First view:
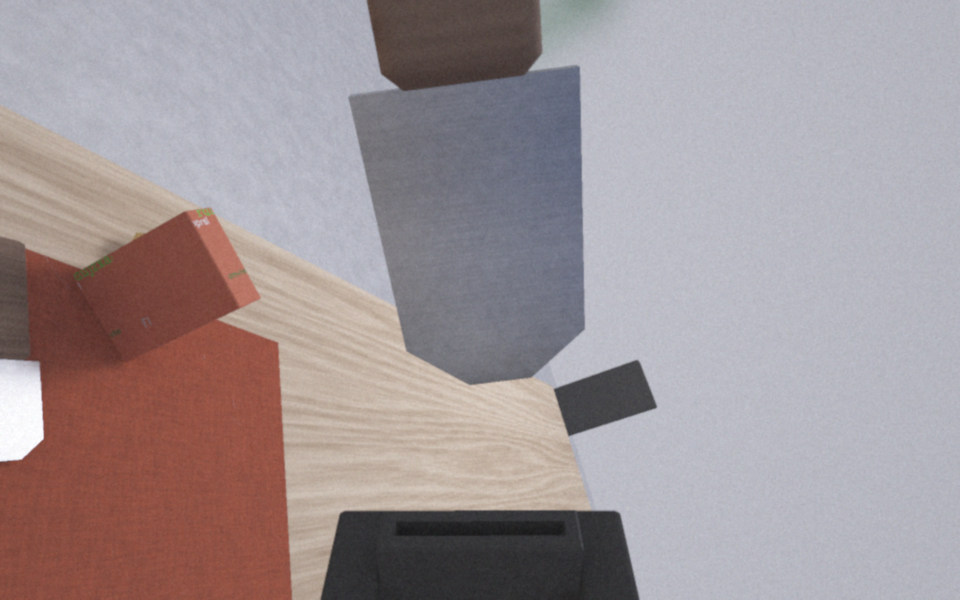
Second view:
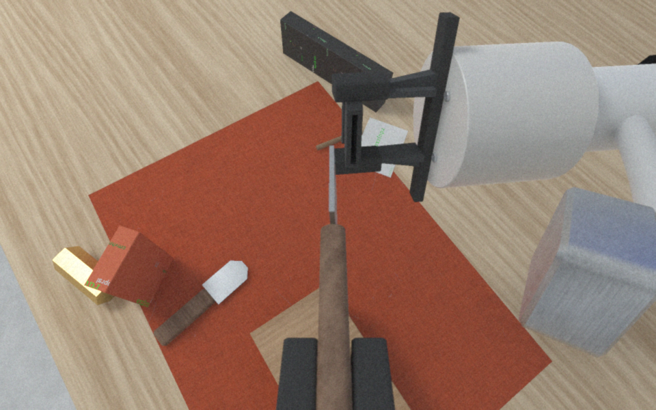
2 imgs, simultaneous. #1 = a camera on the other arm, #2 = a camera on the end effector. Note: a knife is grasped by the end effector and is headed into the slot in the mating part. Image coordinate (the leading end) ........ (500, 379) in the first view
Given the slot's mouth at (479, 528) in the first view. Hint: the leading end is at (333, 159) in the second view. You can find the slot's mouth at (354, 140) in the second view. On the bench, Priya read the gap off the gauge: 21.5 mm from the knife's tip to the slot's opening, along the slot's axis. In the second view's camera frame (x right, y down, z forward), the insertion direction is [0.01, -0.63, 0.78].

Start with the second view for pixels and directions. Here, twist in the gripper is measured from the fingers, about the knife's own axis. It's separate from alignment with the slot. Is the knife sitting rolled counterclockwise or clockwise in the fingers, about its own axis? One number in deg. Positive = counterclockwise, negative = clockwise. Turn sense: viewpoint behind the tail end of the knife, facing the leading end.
+2
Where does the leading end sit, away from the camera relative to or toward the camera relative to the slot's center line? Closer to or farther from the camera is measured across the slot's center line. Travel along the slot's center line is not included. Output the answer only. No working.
toward
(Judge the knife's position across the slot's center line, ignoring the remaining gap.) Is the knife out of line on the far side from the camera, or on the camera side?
On the camera side, 3.8 mm.
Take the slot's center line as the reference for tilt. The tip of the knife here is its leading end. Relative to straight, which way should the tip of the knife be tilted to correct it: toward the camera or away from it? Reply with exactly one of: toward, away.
away
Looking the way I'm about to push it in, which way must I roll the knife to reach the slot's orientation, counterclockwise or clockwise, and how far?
Clockwise, 3°.
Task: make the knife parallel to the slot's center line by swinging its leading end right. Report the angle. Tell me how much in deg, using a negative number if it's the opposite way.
0
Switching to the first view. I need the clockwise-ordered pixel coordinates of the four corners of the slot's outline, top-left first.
(395, 521), (564, 520), (566, 535), (393, 536)
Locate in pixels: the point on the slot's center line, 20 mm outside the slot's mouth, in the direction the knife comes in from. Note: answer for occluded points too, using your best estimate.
(479, 434)
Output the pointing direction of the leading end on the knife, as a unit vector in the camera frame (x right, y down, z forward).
[0.11, 0.86, 0.50]
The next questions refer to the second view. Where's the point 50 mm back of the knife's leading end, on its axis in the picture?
(333, 253)
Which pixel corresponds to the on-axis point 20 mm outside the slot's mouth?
(356, 163)
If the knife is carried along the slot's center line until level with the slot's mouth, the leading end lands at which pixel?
(332, 134)
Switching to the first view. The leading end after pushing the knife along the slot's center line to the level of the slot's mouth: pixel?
(497, 477)
